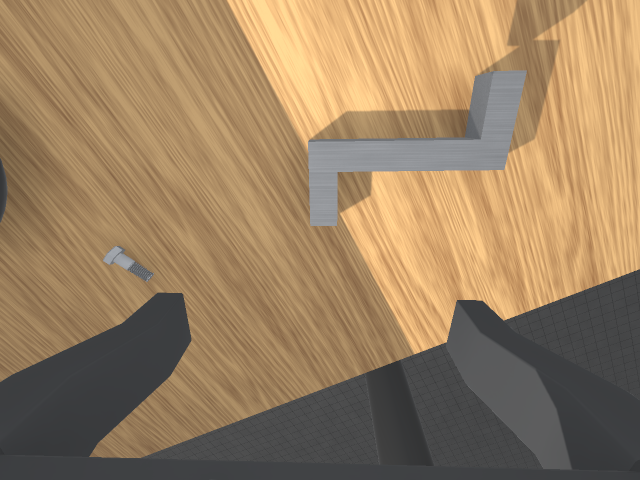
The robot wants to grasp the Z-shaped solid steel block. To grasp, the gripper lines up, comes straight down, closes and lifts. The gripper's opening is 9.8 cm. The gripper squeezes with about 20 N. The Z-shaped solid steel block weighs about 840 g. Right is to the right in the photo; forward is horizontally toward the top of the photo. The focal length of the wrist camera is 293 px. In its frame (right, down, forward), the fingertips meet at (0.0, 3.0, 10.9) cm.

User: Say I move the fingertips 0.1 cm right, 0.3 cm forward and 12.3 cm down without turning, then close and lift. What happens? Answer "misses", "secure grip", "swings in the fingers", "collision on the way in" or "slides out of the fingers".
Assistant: slides out of the fingers

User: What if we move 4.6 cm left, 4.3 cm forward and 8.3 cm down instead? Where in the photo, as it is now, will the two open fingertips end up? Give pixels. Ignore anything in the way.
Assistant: (156, 165) and (326, 169)

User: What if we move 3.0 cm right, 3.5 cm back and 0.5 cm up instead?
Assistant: (271, 397) and (516, 404)
